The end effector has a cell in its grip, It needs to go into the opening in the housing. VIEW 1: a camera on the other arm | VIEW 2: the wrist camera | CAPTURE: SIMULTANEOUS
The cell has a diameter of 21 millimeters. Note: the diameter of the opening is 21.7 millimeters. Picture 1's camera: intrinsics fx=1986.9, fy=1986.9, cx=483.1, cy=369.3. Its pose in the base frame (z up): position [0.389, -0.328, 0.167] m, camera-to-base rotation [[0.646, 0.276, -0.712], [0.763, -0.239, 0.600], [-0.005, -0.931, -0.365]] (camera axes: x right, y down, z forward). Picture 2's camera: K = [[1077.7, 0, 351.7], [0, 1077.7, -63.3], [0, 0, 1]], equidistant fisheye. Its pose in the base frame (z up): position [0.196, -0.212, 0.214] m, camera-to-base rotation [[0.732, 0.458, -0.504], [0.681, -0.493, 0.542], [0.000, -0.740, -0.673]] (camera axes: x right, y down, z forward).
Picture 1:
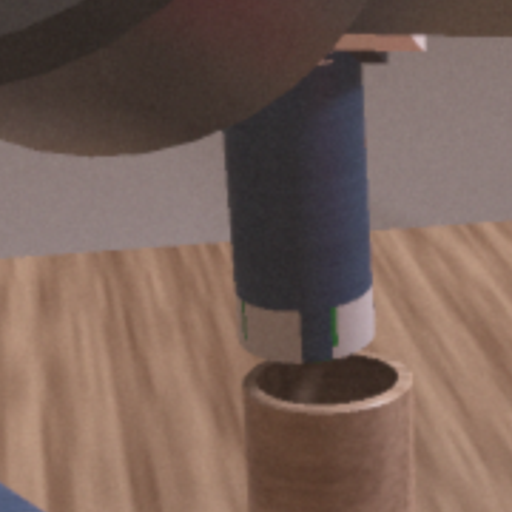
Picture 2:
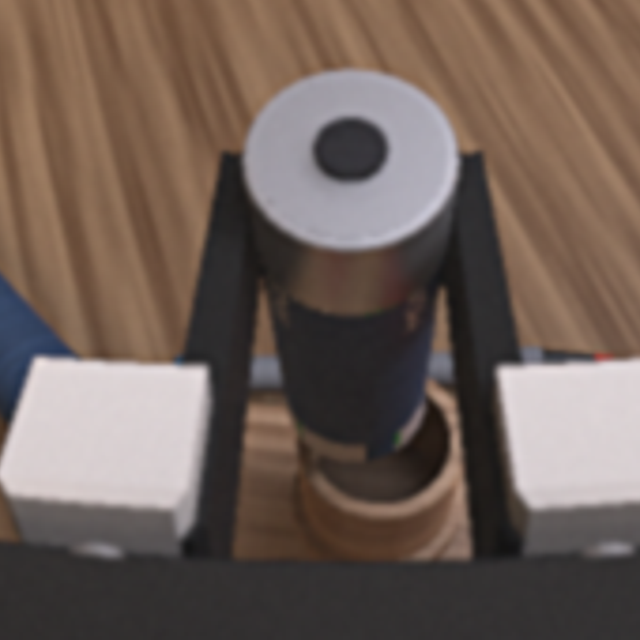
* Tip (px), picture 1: (306, 337)
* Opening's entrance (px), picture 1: (327, 378)
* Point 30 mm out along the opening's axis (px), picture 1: (320, 188)
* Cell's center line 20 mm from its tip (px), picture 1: (299, 215)
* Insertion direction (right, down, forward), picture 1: [0.00, 0.93, 0.36]
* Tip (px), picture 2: (354, 398)
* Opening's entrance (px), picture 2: (381, 439)
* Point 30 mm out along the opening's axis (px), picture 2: (386, 358)
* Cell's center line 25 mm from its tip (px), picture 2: (353, 335)
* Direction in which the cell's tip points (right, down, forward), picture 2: [0.01, 0.70, 0.71]
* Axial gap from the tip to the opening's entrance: 4.6 mm
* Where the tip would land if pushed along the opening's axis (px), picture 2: (354, 409)
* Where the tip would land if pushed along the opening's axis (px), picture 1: (307, 365)
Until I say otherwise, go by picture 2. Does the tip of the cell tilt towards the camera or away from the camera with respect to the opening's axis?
Away
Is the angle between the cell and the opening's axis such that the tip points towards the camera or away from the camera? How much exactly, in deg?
Away, 3.3°
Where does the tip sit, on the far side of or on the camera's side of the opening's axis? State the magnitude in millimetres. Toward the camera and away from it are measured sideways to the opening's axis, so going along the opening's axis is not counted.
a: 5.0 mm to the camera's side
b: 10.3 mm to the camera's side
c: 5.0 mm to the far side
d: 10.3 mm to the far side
c
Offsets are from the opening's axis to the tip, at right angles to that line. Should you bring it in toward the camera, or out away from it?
In toward the camera
